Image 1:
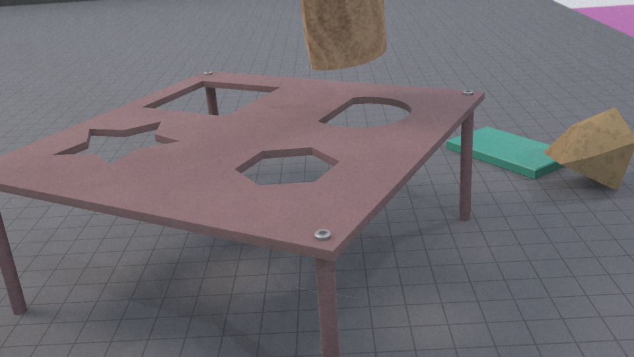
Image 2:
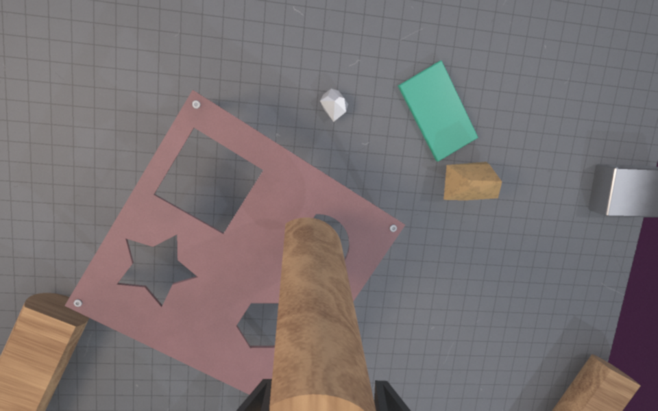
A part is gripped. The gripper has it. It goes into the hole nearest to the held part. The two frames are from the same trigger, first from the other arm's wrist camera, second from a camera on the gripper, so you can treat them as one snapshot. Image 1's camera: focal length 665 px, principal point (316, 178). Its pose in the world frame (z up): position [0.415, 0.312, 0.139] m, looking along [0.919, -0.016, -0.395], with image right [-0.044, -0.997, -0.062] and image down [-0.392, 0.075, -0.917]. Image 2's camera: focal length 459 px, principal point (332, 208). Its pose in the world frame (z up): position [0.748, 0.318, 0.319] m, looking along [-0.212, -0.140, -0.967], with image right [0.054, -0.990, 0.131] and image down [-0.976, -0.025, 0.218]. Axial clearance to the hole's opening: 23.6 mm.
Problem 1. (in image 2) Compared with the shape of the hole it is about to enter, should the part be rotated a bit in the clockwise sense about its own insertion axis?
Yes
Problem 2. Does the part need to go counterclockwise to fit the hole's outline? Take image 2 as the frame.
No
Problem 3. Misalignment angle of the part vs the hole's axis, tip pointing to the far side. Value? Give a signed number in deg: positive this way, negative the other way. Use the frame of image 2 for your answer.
-5
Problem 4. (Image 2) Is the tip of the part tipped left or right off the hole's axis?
right
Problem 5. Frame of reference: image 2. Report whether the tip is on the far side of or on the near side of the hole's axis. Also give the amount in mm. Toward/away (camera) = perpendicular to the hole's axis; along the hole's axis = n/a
near side, 6.8 mm
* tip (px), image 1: (336, 51)
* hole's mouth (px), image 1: (361, 111)
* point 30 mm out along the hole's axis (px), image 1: (358, 35)
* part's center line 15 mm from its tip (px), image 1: (332, 13)
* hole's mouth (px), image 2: (317, 246)
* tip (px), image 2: (306, 250)
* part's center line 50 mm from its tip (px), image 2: (307, 298)
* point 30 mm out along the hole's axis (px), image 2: (322, 262)
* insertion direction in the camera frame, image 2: [-0.13, -0.22, 0.97]
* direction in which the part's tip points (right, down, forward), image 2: [-0.07, -0.33, 0.94]
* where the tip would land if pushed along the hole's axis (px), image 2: (303, 238)
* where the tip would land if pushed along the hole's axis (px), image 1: (339, 109)
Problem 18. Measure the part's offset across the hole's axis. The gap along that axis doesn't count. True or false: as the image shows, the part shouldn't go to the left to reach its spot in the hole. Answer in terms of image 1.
True
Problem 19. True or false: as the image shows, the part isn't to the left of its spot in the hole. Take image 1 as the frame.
False
